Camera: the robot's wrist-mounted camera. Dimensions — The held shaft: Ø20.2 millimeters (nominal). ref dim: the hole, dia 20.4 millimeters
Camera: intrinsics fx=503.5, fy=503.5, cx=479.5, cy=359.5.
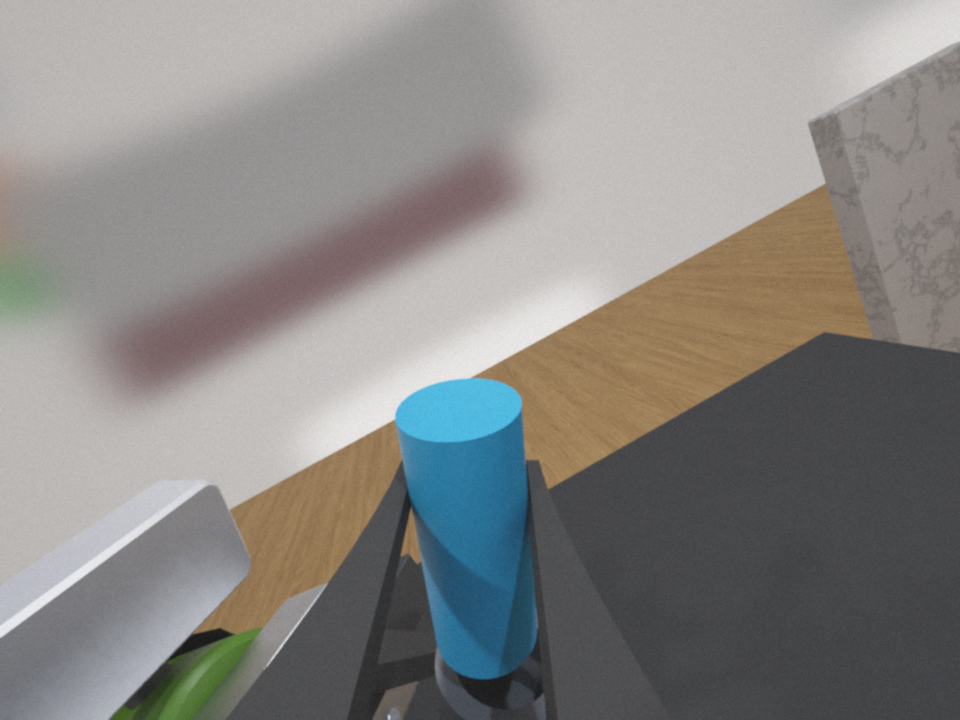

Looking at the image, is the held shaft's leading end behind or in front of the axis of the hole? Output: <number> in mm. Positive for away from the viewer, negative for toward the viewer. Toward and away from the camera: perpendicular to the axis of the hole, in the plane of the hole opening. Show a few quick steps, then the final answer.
Tip at (486, 629), hole at (504, 658)
Gap along the axis ≈ 7.7 mm
Pushed straight in, it lands at (486, 655)
Its miss has a component of 1.9 px away from the viewer
Scale that way ≈ 4.55 px/mm
Offset = 1.9 / 4.55 = 0.4 mm
=> 0.4
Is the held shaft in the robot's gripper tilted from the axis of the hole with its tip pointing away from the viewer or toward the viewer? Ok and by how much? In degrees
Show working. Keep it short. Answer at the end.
Tip at (486, 629)
50 mm back along its center line: (459, 413)
If it were straight, that would be at (487, 410)
The difference has a component of 2.5 px toward the viewer
At about 3.07 px/mm, that's 2.5 / 3.07 = 0.8 mm
Its tail end leans asin(0.8 / 50) = 1° that way, so its tip points away from the viewer
=> 1 degree away
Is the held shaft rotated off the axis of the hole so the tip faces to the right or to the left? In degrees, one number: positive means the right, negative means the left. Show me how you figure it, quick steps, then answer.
Tip at (486, 629)
50 mm back along its center line: (459, 413)
If it were straight, that would be at (487, 410)
The difference has a component of 27.9 px to the left
At about 6.22 px/mm, that's 27.9 / 6.22 = 4.5 mm
Its tail end leans asin(4.5 / 50) = 5° that way, so its tip points to the right
=> 5
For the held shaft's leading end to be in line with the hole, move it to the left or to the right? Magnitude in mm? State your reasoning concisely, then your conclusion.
Tip at (486, 629), hole at (504, 658)
Gap along the axis ≈ 7.7 mm
Pushed straight in, it lands at (486, 655)
Its miss has a component of 18.0 px to the left
Scale that way ≈ 4.86 px/mm
Offset = 18.0 / 4.86 = 3.7 mm
=> 3.7 mm right
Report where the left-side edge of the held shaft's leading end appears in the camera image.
(436, 630)
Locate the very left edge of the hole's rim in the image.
(454, 656)
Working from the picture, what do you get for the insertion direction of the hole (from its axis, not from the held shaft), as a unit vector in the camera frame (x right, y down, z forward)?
[0.00, 0.92, 0.40]
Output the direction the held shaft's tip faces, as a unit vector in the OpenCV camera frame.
[0.09, 0.91, 0.41]
